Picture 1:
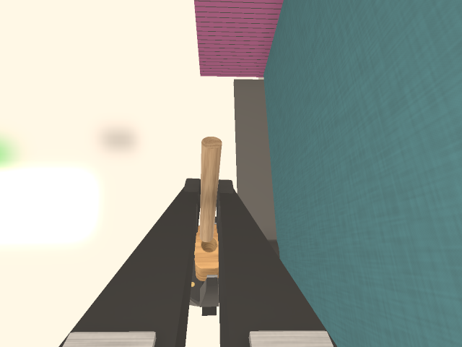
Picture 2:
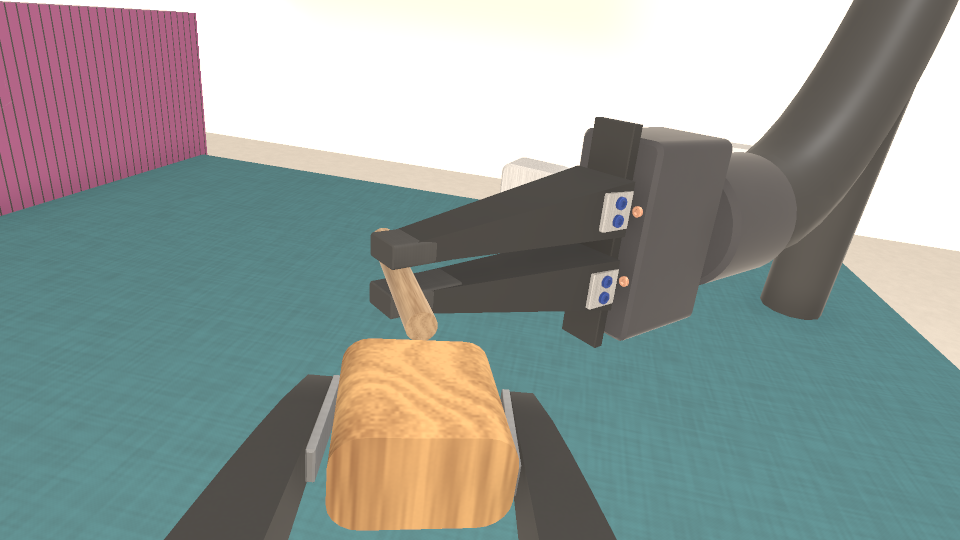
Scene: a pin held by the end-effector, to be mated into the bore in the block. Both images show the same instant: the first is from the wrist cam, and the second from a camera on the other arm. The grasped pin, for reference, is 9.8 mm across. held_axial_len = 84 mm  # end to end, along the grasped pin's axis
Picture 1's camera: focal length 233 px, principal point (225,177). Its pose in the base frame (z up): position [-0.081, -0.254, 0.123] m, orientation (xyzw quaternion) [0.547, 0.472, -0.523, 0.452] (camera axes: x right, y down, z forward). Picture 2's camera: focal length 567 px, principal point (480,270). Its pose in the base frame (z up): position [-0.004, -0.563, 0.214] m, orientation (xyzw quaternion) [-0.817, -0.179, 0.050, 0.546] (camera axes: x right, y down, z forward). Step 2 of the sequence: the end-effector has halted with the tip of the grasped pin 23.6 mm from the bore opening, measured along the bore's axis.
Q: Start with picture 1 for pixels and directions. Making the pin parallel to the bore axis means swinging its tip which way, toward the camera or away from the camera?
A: away
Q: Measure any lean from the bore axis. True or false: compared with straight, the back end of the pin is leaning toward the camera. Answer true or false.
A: false
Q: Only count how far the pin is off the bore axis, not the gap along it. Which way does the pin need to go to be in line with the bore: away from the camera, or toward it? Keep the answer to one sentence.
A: It needs to go away from the camera.
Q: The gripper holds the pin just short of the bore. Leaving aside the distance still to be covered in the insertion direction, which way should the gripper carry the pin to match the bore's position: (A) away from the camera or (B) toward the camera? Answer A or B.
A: A
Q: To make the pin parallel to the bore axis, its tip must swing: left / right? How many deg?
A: 0°
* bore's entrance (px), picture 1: (209,244)
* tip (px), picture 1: (206,236)
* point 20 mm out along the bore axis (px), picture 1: (210,234)
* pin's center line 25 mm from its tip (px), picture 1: (207,215)
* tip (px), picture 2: (421,327)
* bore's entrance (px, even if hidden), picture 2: (413,377)
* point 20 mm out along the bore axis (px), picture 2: (410,340)
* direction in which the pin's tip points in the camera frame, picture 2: [0.29, 0.36, -0.89]
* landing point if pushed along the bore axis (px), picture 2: (426,369)
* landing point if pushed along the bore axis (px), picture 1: (206,248)
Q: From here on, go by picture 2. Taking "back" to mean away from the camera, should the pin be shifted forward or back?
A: back
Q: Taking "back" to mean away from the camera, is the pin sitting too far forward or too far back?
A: too far forward
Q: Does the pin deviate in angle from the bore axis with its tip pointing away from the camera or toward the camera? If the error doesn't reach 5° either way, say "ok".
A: ok
